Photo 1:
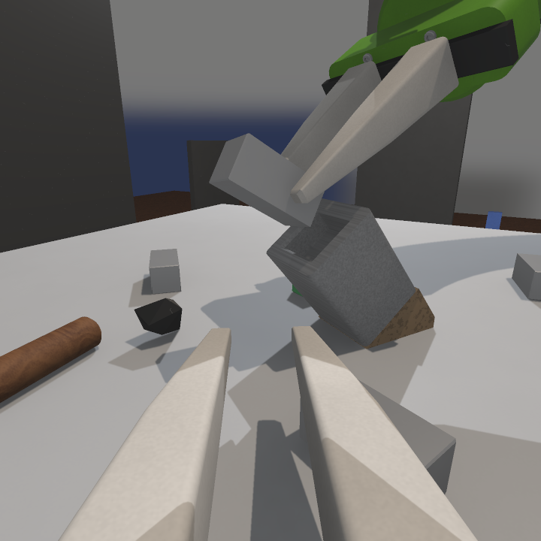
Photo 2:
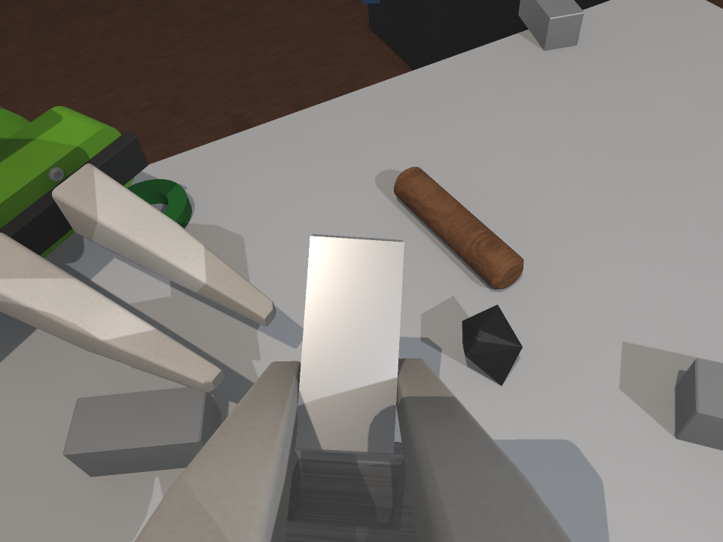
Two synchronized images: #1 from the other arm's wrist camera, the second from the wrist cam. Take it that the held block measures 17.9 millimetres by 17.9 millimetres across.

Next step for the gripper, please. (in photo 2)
Tilt the held block's tail end 4° left and 20° toward the camera, pivoting on its tip. Twist it 9° clockwise, as seen from its tail end. Shift the held block 4.1 mm away from the camera. Then slide it straight in.
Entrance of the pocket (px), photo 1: (314, 232)
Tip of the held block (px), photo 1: (305, 207)
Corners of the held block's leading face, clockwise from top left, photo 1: (301, 190), (325, 188), (310, 226), (287, 225)
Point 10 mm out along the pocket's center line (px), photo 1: (302, 216)
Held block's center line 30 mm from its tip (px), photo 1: (248, 172)
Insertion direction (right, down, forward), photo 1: [0.56, 0.64, 0.53]
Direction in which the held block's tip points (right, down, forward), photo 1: [0.77, 0.35, 0.53]
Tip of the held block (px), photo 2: (343, 445)
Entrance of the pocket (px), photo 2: (340, 484)
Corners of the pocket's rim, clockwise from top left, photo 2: (298, 451), (400, 458), (392, 523), (270, 514)
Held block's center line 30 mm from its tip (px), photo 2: (353, 292)
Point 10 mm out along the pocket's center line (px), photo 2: (340, 439)
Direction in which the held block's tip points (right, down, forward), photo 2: [-0.06, 0.99, -0.13]
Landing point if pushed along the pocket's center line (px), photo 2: (344, 495)
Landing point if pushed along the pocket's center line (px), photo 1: (318, 225)
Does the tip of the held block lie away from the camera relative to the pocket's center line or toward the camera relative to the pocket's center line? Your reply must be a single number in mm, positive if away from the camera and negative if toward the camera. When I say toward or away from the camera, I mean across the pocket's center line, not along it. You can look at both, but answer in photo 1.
2.7
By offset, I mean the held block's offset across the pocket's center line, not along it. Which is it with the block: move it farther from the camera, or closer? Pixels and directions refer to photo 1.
Move it closer to the camera, 2.7 mm.
